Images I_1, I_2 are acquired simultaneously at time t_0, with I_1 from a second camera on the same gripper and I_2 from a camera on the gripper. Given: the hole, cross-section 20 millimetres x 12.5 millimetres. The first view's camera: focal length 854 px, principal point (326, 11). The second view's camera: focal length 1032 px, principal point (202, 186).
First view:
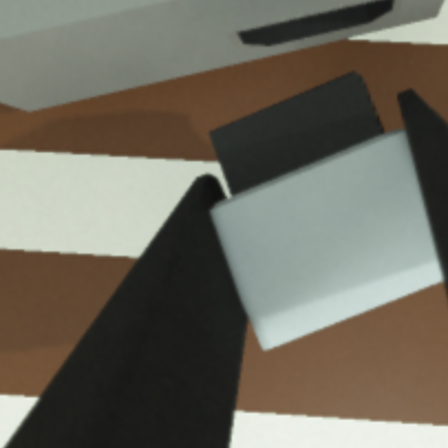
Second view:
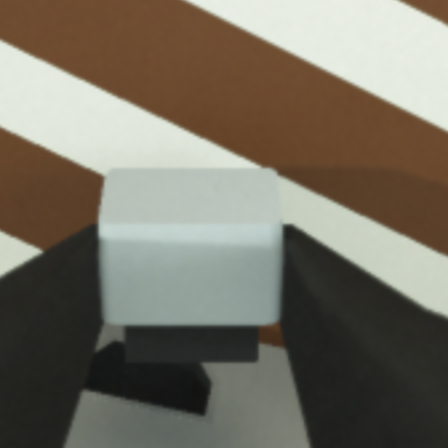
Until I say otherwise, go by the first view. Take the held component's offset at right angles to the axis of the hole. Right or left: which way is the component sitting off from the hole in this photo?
left
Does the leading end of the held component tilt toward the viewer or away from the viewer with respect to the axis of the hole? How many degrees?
0°
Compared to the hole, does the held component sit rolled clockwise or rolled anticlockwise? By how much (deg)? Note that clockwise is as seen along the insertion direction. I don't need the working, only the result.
9° anticlockwise
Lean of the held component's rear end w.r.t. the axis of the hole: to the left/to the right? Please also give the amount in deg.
8° right
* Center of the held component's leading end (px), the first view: (291, 104)
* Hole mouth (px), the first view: (317, 24)
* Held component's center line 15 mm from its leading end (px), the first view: (334, 217)
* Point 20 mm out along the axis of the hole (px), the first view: (353, 177)
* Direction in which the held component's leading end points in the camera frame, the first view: [-0.37, -0.90, 0.23]
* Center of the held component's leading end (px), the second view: (192, 337)
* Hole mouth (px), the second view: (148, 375)
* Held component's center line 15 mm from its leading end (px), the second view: (191, 257)
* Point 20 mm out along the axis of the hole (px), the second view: (164, 275)
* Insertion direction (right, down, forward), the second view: [-0.15, 0.83, 0.54]
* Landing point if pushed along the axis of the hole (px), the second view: (183, 382)
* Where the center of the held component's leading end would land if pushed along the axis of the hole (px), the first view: (275, 34)
